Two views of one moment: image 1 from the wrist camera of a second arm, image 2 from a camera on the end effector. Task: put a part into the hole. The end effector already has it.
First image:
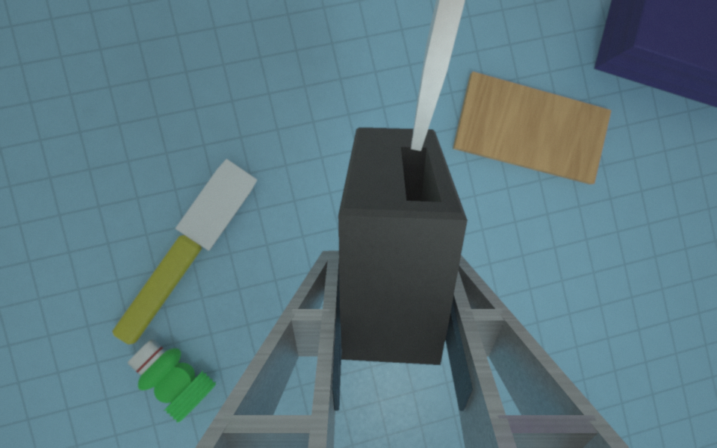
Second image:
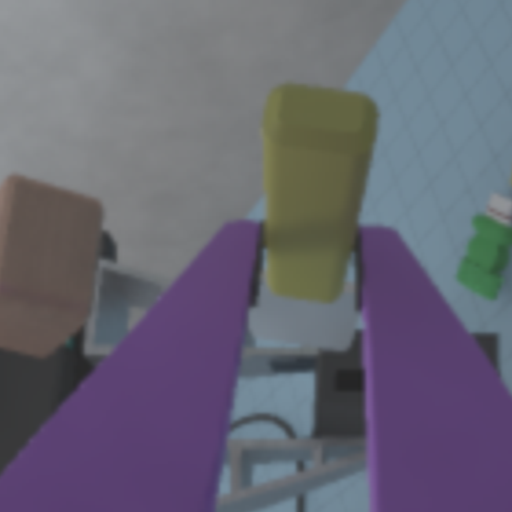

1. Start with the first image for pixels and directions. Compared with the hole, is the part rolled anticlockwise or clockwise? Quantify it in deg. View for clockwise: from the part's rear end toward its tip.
6° clockwise
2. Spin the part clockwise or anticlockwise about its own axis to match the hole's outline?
Anticlockwise
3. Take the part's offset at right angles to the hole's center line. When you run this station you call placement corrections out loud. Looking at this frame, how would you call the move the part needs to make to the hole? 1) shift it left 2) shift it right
2
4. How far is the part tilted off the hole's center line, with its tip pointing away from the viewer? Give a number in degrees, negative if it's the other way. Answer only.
-1
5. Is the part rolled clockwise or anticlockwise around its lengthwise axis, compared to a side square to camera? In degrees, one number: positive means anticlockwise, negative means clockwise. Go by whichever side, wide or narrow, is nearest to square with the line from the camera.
2
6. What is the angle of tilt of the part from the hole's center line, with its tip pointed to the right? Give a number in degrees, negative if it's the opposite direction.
-8
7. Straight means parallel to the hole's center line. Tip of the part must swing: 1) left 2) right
2
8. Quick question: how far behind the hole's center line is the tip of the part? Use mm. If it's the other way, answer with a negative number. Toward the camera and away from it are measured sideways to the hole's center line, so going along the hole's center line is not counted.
-23.0
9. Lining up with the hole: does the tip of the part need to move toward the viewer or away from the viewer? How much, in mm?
23.0 mm away
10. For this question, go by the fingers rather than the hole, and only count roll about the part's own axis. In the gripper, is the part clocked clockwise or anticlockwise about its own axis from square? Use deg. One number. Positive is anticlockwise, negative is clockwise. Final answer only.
-6
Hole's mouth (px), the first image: x=418, y=170
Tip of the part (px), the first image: x=418, y=122
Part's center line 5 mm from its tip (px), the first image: x=427, y=82
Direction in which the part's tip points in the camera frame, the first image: [-0.15, 0.84, 0.51]
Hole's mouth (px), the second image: x=389, y=381
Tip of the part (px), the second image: x=299, y=342
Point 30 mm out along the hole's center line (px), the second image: x=403, y=337
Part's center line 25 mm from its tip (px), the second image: x=302, y=315
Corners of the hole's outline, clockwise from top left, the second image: x=335, y=368, x=442, y=371, x=442, y=394, x=334, y=391
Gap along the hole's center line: 16.3 mm
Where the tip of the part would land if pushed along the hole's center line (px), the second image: x=298, y=366
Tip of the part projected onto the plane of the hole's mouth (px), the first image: x=408, y=230
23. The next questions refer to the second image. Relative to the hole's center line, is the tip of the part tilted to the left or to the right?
Left
